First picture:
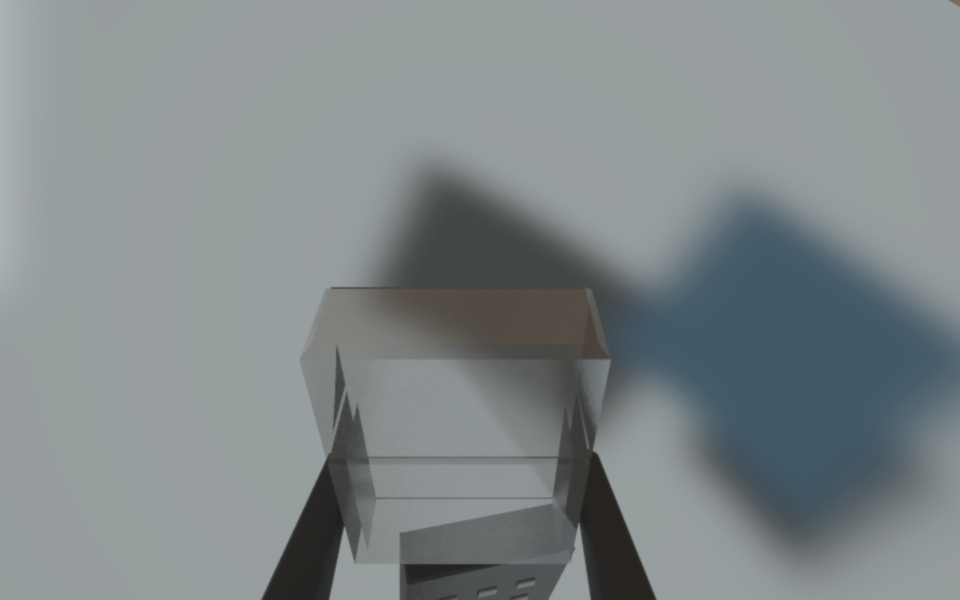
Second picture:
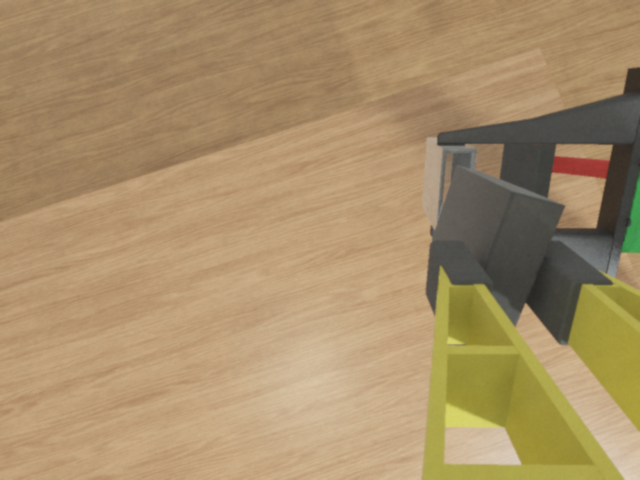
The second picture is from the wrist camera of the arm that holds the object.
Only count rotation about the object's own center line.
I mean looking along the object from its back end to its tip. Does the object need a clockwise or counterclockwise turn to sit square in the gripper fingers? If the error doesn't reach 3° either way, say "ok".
counterclockwise
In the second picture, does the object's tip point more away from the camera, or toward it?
away
